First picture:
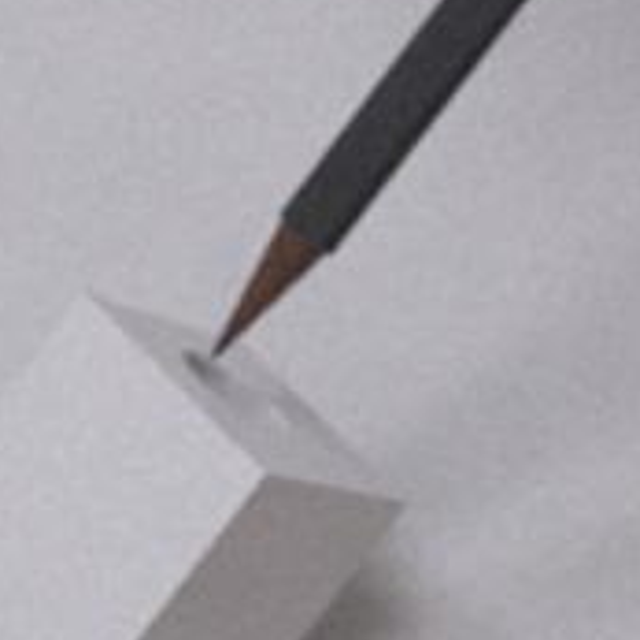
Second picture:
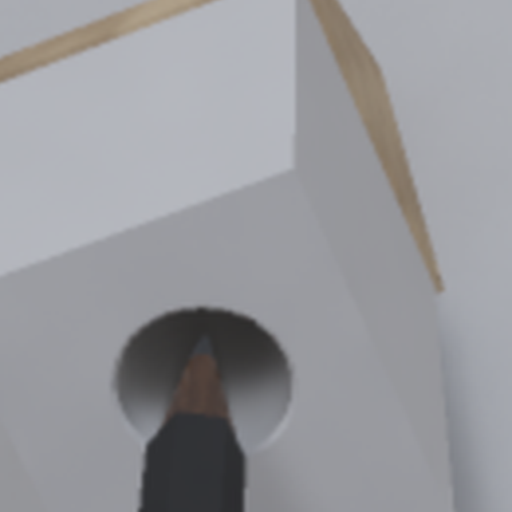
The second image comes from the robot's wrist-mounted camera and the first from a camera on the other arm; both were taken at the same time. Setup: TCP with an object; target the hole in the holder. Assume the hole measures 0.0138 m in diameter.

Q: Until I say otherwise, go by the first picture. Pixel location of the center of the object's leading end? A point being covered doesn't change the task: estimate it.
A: (212,358)

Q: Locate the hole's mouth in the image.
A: (236,391)

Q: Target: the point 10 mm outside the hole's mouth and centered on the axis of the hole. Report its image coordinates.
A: (292,319)

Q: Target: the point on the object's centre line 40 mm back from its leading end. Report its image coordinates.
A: (442,54)

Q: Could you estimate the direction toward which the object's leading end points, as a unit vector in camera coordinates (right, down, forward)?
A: [-0.60, 0.78, 0.18]

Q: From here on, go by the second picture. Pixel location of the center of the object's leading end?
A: (204,340)

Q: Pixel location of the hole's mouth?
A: (204,387)

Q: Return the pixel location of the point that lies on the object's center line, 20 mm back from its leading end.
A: (194,478)

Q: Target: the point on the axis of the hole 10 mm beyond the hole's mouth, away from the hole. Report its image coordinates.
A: (199,454)

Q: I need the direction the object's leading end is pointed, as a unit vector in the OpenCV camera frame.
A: [0.06, -0.45, 0.89]

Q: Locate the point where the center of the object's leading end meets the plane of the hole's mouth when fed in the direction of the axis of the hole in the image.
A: (205,327)

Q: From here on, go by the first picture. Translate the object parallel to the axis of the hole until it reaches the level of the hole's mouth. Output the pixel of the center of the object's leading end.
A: (200,372)

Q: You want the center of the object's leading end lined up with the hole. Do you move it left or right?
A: Right

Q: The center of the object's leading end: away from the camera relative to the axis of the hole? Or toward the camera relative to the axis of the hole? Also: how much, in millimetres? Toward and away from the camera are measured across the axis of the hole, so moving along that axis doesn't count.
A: Toward, 3.2 mm

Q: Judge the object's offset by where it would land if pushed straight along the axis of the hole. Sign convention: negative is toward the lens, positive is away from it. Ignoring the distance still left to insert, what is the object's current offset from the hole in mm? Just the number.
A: -3.2

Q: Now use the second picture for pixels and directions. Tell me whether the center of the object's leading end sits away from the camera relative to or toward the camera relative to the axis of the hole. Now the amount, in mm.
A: Toward, 5.4 mm

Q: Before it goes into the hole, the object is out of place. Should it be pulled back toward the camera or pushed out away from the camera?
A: Pushed out
